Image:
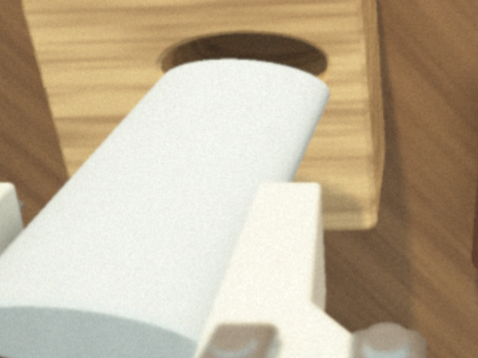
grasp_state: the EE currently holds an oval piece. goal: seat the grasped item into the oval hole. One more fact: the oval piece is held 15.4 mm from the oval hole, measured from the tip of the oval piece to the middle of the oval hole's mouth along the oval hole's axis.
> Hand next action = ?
Swing the oval piece's tail end 5° right and 6° up in the image, pivoting on its tip. Roll it 3° counterclockwise, as seen from its tail end. Shift the oval piece 4.3 mm left and 1.3 mm down in the image. Then guide it straight in.

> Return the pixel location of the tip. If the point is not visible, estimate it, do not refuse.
(245, 86)

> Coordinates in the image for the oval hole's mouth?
(243, 67)

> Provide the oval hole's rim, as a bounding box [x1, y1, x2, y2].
[160, 34, 326, 99]

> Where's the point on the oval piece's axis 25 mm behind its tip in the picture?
(203, 150)

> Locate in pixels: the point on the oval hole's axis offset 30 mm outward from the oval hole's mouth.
(207, 120)

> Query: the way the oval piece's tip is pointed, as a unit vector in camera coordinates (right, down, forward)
[0.13, -0.51, 0.85]

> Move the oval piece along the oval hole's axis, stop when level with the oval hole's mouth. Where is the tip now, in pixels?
(260, 62)
